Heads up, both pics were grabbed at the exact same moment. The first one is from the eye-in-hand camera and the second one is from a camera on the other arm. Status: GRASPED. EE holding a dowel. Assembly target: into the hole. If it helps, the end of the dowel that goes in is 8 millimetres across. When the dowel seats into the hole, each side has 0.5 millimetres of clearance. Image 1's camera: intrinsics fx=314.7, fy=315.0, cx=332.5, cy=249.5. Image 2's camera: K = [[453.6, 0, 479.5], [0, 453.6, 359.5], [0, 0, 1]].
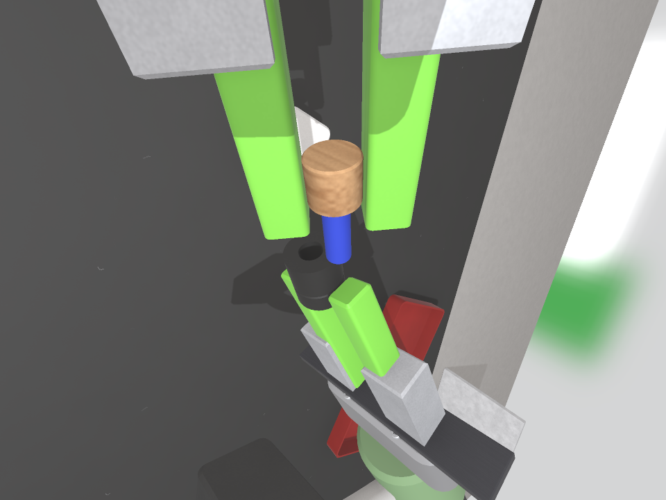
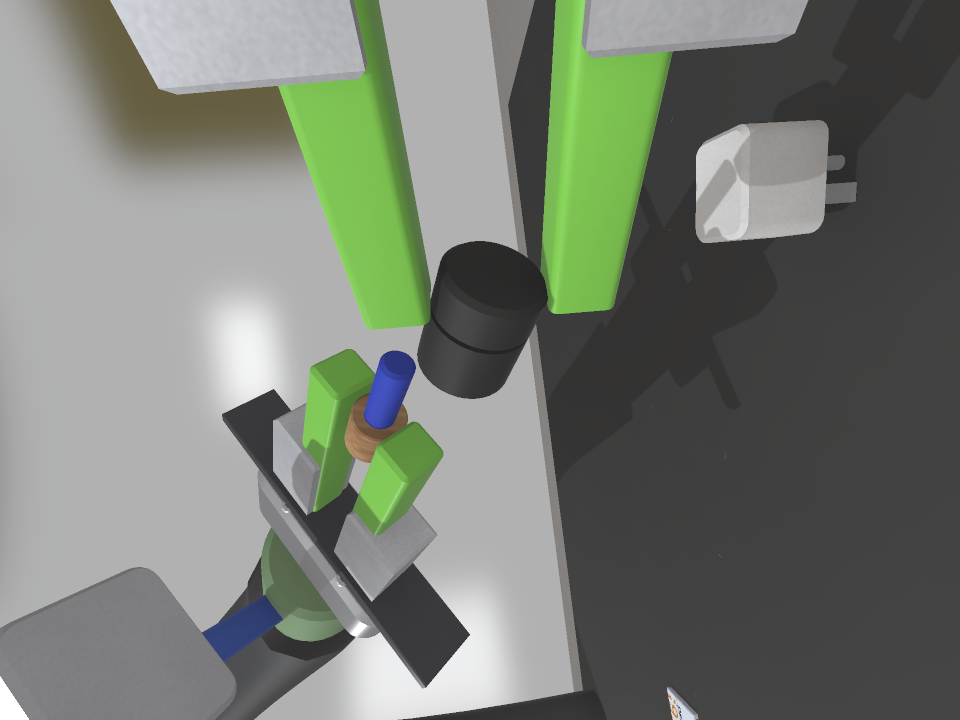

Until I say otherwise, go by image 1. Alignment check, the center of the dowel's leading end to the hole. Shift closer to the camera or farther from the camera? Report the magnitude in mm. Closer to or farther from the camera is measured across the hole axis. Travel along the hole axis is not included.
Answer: 10.1 mm farther

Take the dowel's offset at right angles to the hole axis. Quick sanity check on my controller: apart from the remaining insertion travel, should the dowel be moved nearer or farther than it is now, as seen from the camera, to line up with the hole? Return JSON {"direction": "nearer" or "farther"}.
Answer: {"direction": "farther"}

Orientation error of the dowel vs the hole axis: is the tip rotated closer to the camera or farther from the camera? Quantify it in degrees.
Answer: 1.9° farther

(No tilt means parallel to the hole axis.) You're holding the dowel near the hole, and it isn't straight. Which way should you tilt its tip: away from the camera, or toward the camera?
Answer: toward
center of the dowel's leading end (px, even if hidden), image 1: (338, 256)
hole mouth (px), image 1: (310, 250)
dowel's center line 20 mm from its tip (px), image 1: (335, 207)
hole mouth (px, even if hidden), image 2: (464, 359)
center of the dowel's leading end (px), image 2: (398, 362)
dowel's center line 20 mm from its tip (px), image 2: (382, 409)
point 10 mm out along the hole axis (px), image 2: (453, 387)
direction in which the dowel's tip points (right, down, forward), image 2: [0.34, -0.59, -0.74]
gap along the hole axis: 5.1 mm
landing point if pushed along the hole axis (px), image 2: (401, 347)
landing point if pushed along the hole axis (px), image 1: (340, 266)

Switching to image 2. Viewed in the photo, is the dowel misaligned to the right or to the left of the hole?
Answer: Left

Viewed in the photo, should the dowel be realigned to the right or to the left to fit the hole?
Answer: Right

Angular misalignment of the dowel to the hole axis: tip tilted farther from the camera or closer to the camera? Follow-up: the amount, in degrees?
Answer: 1.5° closer

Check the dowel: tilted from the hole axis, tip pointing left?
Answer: no

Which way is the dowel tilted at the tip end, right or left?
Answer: Right
